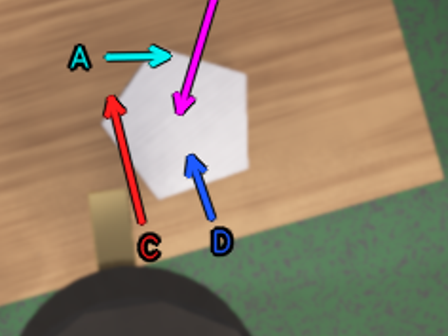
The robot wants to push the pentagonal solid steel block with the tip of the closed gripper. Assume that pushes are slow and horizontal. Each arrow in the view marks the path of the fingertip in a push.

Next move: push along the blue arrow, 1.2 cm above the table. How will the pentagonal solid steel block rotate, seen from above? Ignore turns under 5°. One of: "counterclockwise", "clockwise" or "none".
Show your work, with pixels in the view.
The push goes from (211, 217) to (191, 157).
In the view, it goes mostly up.
The center of mass is at (178, 121).
The push's line passes through the center of mass.
Pushing up, through the center of mass, slides it with almost no turn.
Answer: none
